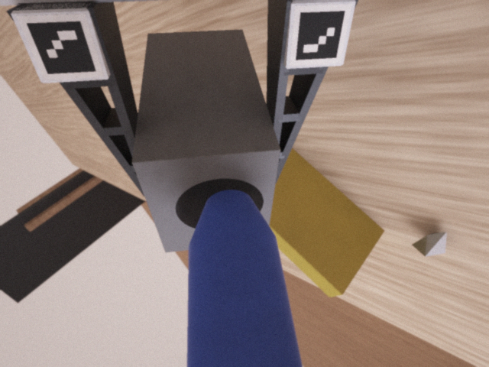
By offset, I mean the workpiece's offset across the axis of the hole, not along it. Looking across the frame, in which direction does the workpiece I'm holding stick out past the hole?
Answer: To the right.
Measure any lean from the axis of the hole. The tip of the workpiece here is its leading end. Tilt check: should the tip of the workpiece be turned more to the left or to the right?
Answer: left
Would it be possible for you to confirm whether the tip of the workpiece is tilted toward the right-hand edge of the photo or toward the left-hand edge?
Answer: It is tilted toward the right-hand edge.
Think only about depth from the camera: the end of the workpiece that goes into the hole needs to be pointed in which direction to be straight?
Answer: Toward the camera
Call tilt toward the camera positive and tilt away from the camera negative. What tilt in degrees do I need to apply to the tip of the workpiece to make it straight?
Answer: +2°
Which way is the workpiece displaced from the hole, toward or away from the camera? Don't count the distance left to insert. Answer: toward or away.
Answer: toward
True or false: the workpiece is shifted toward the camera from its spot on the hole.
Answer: True
